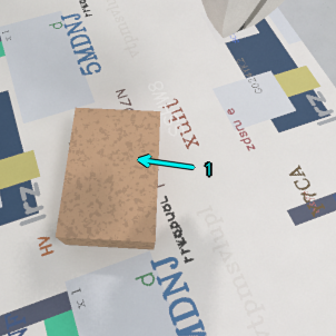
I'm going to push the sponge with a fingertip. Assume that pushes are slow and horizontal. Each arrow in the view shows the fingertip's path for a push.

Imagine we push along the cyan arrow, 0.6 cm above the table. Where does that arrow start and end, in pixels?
From [192, 167] to [139, 159]

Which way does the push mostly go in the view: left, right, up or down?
left

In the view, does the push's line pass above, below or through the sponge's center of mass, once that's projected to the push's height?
Above it

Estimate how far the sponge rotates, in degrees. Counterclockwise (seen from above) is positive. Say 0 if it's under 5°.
26
